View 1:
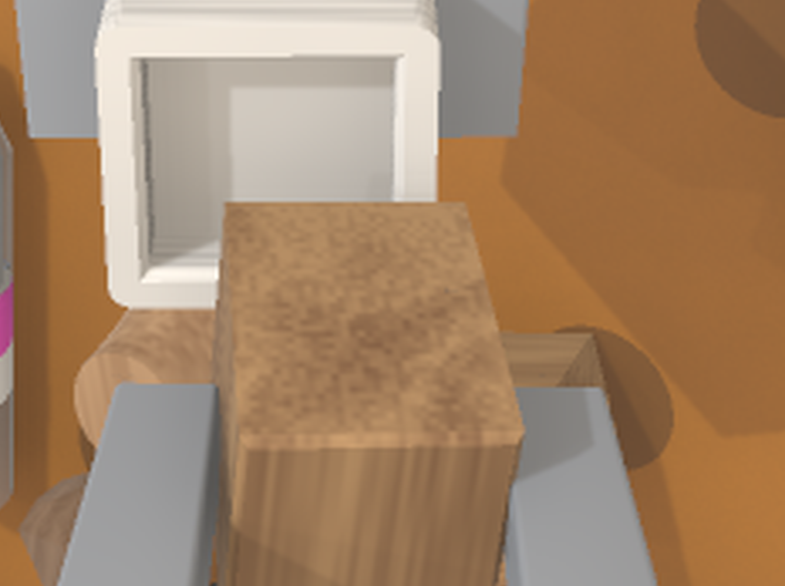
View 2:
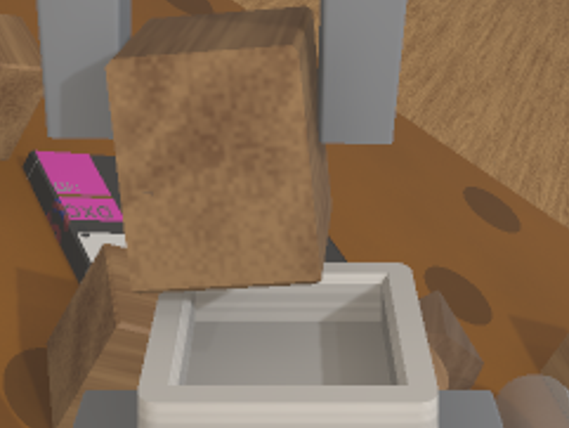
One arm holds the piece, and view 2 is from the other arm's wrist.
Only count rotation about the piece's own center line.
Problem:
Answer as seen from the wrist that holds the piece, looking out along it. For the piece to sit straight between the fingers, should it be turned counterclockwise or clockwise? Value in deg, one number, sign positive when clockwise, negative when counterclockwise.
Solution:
-5
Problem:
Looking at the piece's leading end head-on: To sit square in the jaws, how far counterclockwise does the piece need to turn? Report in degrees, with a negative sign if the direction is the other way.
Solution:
-5
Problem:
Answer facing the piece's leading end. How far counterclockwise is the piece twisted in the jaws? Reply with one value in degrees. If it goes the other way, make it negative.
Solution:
+5
